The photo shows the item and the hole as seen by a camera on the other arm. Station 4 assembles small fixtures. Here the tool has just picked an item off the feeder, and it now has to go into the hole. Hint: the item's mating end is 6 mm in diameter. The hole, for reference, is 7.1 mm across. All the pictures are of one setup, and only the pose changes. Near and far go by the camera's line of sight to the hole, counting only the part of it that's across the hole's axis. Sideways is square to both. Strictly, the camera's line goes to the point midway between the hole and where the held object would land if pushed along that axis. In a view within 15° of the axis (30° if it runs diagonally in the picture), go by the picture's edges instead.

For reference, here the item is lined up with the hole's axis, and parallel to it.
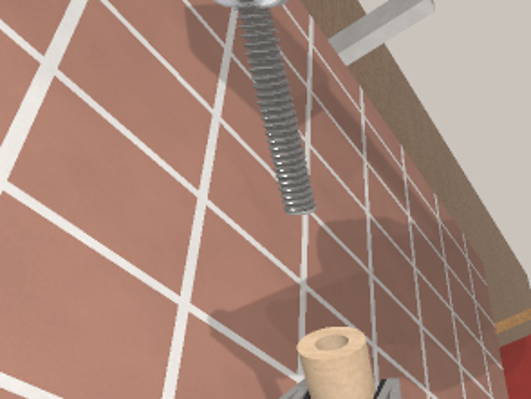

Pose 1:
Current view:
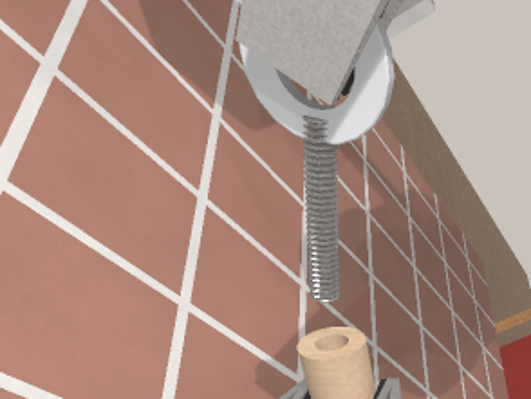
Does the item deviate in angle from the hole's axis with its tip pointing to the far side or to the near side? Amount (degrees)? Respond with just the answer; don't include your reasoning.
5.0° to the far side
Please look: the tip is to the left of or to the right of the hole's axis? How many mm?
1 mm right
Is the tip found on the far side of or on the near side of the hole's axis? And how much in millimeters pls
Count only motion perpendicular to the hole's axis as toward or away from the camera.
2 mm to the far side
